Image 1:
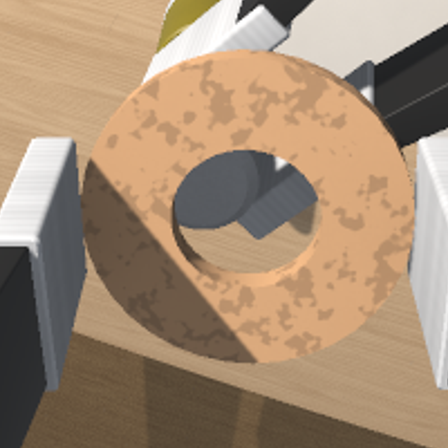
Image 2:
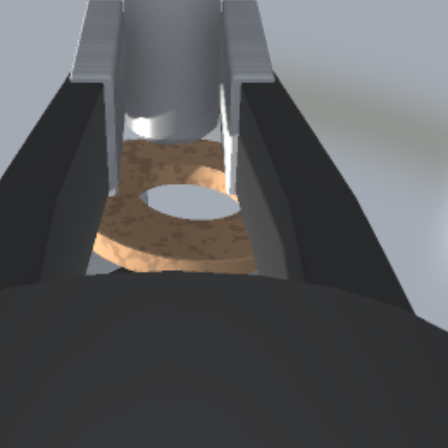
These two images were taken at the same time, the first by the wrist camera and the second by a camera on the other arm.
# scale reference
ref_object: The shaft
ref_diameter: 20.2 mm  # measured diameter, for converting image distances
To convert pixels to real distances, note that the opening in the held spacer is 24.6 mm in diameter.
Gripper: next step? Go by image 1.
Tilt the held spacer's back end 4° right and 4° to the far side, pivoting on its leading end. Move the held spacer 8.1 mm left and 2.1 mm to the far side. Then guide it straight on.
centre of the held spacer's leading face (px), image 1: (248, 207)
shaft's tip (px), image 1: (201, 185)
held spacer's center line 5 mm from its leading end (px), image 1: (246, 220)
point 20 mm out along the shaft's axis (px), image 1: (197, 242)
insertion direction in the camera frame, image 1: [-0.02, -0.48, 0.88]
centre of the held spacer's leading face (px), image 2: (191, 190)
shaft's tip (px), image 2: (172, 128)
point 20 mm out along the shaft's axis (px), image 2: (172, 207)
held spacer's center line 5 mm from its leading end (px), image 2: (189, 210)
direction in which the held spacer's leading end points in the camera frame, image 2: [0.09, -0.94, -0.32]
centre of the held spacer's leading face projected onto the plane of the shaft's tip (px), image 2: (192, 142)
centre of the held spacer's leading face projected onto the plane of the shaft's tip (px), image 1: (248, 177)
